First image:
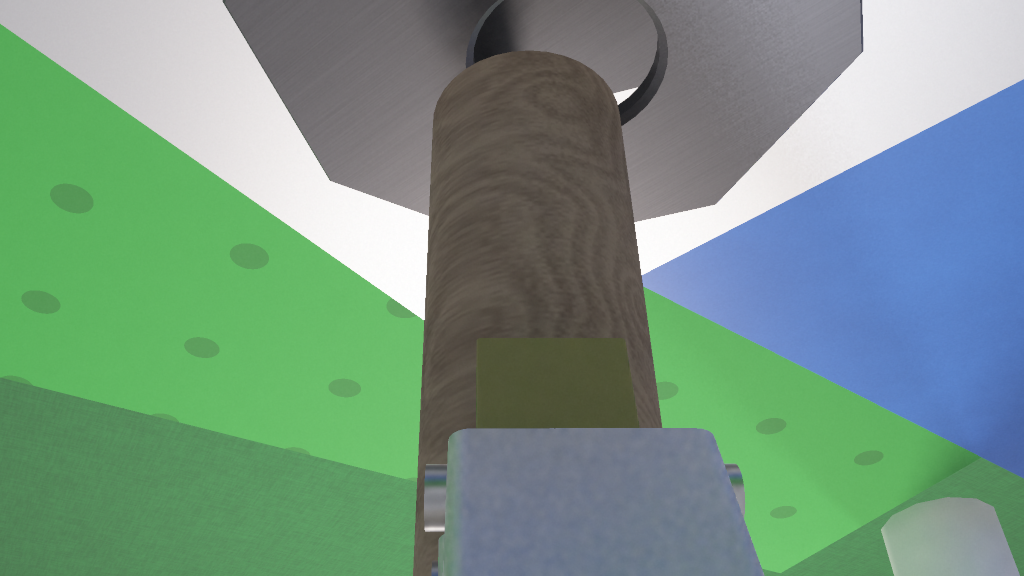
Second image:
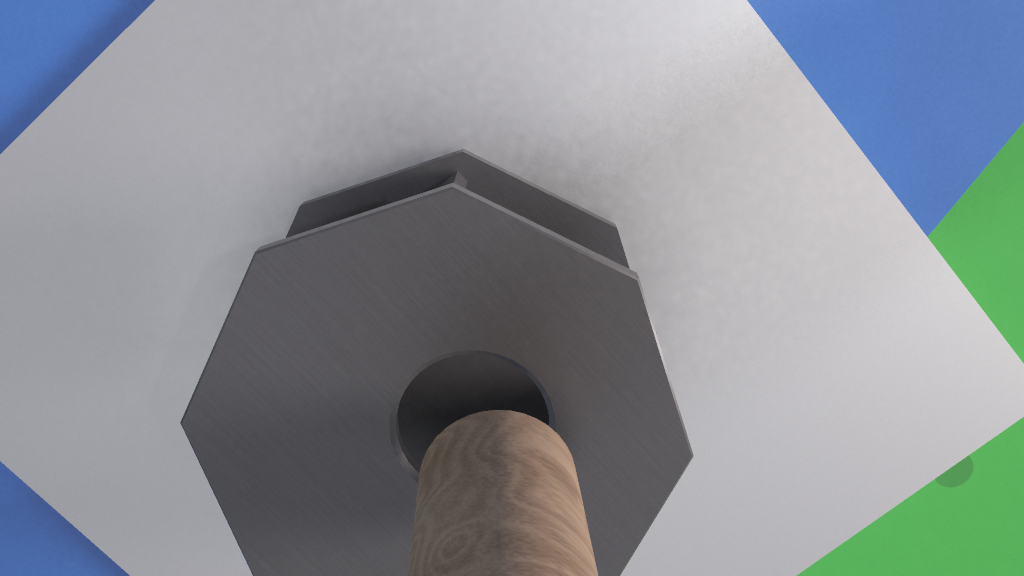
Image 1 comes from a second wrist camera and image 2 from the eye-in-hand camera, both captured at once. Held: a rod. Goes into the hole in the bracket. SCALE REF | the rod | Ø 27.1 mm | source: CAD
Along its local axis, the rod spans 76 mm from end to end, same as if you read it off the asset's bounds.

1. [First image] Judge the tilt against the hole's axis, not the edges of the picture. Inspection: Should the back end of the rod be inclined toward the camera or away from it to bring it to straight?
The back end should be inclined 2° toward the camera.
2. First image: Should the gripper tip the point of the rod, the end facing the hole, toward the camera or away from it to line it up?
Away from it
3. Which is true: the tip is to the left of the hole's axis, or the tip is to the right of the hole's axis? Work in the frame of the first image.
Left
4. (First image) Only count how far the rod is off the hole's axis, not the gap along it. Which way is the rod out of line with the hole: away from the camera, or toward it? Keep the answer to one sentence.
It is out of line away from the camera.
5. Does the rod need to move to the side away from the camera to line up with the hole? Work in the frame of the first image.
No
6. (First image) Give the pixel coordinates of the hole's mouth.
[566, 64]
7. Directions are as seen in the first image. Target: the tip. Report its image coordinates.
[526, 126]
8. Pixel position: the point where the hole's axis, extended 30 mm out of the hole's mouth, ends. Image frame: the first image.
[580, 207]
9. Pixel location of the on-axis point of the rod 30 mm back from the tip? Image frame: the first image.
[533, 288]
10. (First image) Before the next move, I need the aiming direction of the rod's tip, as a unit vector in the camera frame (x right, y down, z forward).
[-0.02, -0.78, 0.62]
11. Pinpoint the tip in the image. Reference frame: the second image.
[497, 482]
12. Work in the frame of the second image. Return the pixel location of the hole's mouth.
[472, 428]
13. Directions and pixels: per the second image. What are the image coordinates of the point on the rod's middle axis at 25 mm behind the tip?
[501, 564]
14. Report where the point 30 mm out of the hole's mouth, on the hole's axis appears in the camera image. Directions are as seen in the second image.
[464, 515]
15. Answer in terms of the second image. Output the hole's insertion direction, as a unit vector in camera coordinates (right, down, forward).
[0.00, -0.30, 0.96]
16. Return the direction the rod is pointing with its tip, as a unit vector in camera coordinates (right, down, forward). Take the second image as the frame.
[-0.04, -0.30, 0.95]
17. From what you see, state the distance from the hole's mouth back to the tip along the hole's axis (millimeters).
9 mm
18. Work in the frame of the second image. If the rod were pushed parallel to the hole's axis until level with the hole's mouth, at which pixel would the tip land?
[498, 458]
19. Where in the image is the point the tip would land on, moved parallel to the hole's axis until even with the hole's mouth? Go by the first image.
[524, 89]
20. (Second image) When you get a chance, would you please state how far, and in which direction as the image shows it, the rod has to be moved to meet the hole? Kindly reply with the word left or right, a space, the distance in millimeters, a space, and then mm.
left 5 mm
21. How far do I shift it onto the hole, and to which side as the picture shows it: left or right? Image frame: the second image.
5 mm to the left
